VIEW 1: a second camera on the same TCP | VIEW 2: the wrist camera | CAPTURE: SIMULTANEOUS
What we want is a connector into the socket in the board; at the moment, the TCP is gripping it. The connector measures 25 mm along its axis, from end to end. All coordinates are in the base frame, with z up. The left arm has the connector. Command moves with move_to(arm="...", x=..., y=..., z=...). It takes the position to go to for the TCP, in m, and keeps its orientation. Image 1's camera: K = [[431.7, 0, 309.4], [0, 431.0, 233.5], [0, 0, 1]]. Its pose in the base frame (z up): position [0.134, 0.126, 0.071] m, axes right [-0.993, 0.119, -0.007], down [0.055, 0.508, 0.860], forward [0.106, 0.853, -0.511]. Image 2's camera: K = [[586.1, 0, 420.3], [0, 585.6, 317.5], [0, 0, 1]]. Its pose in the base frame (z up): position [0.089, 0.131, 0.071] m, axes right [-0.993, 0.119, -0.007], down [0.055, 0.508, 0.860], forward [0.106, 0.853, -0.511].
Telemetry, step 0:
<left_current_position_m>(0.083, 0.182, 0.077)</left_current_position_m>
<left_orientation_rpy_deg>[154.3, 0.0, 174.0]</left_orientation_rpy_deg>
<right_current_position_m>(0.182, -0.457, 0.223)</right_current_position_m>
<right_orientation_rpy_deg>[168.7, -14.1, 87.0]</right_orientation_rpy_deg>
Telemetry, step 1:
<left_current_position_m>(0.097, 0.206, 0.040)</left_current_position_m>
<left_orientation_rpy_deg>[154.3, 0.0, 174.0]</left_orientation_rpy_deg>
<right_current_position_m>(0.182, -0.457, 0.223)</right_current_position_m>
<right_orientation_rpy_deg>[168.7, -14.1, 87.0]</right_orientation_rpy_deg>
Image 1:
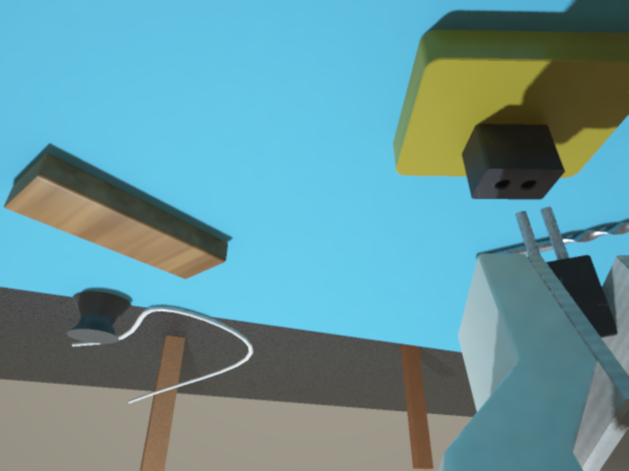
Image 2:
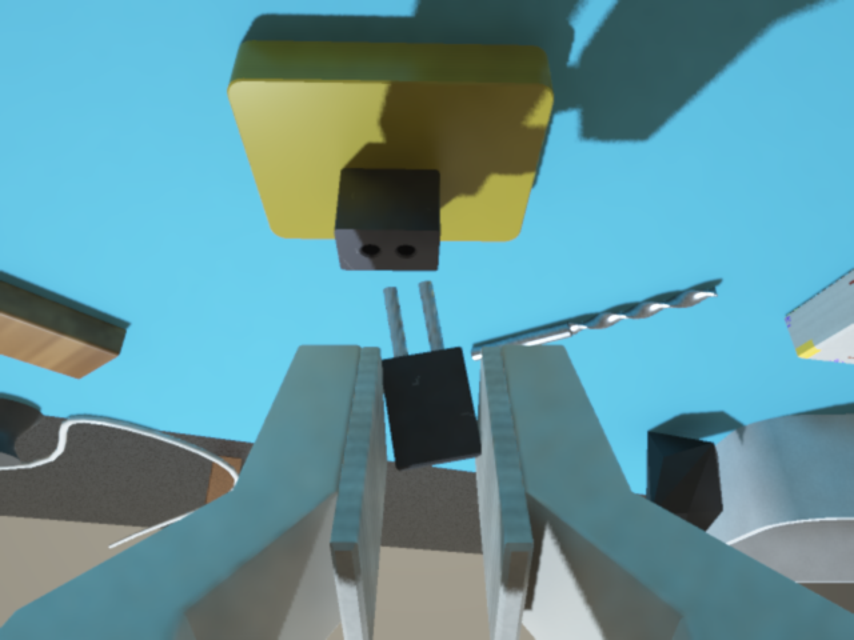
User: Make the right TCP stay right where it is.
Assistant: move_to(arm="right", x=0.182, y=-0.457, z=0.223)
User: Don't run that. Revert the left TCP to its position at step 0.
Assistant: move_to(arm="left", x=0.083, y=0.182, z=0.077)
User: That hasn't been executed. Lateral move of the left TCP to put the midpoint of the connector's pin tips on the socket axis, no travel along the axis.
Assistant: move_to(arm="left", x=0.100, y=0.204, z=0.040)
